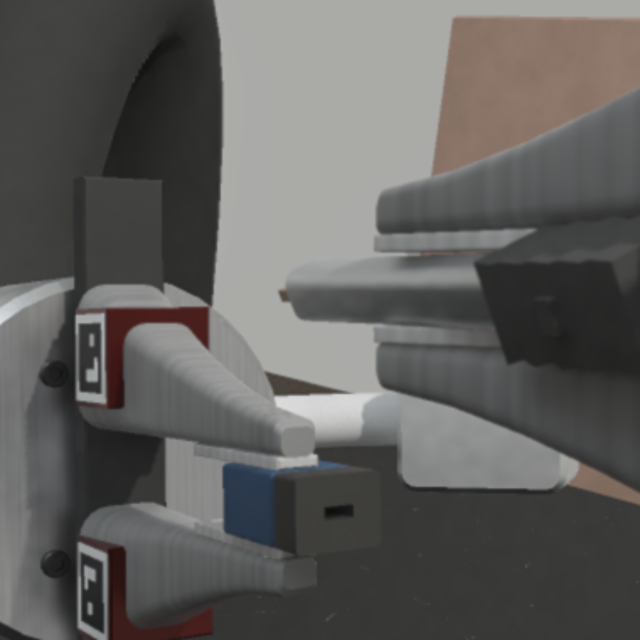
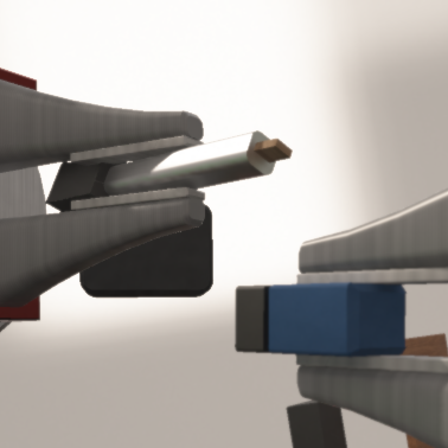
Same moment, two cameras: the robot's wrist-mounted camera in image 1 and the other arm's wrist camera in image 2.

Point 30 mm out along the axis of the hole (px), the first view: [470, 543]
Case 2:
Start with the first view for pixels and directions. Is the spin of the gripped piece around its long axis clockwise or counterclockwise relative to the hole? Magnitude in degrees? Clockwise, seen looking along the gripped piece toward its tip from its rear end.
Counterclockwise, 23 degrees
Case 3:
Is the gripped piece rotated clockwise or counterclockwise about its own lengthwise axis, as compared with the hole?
Counterclockwise
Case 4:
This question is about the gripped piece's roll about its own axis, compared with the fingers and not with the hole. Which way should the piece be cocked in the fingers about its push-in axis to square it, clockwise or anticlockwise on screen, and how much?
clockwise, 23°
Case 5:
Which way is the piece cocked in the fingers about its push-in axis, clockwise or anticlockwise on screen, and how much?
anticlockwise, 23°
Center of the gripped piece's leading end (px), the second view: [284, 148]
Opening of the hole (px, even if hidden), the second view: [265, 319]
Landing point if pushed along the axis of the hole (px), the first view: [273, 291]
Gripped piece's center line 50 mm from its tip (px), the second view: [112, 186]
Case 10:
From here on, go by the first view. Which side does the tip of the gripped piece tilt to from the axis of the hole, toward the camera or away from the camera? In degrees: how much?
Toward, 1 degree
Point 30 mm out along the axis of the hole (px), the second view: [151, 318]
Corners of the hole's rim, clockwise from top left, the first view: [324, 507], [353, 503], [353, 517], [324, 521]
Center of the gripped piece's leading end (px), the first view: [292, 289]
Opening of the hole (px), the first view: [339, 512]
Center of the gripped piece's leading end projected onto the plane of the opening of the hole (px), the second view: [306, 144]
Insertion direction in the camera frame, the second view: [0.75, 0.01, -0.66]
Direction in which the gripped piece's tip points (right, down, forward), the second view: [0.76, -0.03, -0.65]
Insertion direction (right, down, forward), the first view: [-0.57, 0.04, 0.82]
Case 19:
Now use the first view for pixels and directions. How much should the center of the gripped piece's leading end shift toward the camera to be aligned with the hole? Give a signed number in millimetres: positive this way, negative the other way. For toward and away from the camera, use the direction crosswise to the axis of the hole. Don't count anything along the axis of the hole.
-12.7
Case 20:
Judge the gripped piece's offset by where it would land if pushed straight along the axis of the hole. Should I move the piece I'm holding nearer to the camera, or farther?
I should move it farther.
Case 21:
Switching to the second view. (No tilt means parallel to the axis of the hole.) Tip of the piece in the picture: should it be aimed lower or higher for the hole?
lower
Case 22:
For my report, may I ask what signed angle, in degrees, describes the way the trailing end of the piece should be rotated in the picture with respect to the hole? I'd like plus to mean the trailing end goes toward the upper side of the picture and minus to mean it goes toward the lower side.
+2°
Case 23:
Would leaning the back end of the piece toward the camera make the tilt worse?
Yes
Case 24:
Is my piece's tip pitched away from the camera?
Yes.
